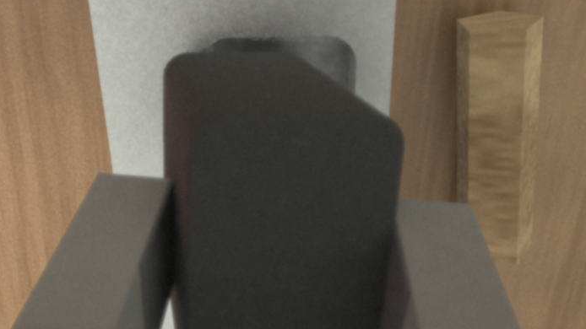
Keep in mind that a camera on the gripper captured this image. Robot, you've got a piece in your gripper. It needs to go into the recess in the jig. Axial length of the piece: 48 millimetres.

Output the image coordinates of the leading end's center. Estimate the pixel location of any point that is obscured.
(233, 165)
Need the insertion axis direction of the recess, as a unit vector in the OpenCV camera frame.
[0.11, -0.39, 0.91]
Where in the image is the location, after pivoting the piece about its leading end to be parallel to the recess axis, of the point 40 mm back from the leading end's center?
(208, 279)
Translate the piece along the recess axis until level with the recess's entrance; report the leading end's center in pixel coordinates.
(236, 152)
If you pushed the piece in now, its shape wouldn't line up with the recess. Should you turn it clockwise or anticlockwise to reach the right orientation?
Turn it anticlockwise.
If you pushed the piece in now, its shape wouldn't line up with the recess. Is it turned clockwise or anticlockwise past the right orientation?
It's turned clockwise past it.
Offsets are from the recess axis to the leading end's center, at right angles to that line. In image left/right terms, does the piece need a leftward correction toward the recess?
No
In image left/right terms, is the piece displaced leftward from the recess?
Yes
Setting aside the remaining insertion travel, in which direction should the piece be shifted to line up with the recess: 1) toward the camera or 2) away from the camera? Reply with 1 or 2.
1
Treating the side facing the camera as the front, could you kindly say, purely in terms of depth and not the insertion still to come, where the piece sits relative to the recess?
Behind it
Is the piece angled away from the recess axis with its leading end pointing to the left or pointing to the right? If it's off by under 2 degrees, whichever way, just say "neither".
left
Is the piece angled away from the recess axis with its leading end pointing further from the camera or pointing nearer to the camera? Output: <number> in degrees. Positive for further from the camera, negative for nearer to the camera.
8
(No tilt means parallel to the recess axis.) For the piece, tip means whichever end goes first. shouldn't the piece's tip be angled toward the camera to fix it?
yes
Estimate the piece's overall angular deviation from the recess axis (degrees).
18 degrees
